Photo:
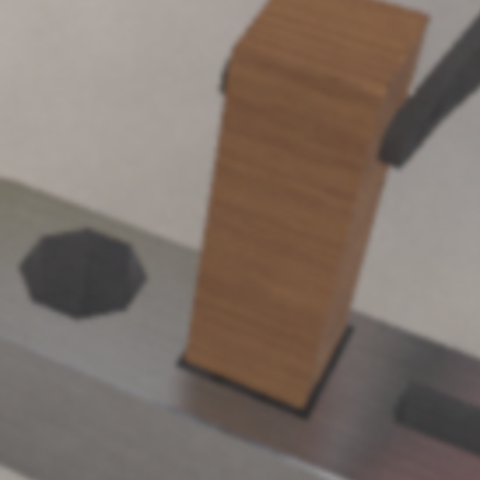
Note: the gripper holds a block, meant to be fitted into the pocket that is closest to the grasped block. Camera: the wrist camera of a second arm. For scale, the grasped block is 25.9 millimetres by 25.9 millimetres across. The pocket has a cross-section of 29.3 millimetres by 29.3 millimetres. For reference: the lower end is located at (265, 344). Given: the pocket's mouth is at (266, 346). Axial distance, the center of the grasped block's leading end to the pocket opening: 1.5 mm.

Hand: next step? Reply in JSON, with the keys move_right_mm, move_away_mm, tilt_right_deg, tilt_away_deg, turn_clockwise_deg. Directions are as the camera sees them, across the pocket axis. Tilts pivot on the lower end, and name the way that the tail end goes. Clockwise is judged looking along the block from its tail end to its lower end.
{"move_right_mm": 0.2, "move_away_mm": 0.8, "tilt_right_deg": 0, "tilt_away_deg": 0, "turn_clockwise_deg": 0}
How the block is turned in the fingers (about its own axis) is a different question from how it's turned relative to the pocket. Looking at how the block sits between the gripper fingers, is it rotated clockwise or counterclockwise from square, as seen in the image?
Counterclockwise
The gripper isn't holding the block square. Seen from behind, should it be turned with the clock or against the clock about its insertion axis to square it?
It should be turned with the clock.
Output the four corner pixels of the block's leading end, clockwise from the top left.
(234, 285), (342, 327), (300, 407), (187, 360)
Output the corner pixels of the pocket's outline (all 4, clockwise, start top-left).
(229, 278), (356, 327), (307, 421), (174, 365)
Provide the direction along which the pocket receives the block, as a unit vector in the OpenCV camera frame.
[0.00, 0.71, 0.70]
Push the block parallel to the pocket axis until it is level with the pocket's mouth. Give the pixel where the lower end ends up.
(264, 348)
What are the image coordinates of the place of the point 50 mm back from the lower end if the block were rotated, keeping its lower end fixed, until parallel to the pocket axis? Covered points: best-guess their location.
(304, 164)
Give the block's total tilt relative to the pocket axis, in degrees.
0°
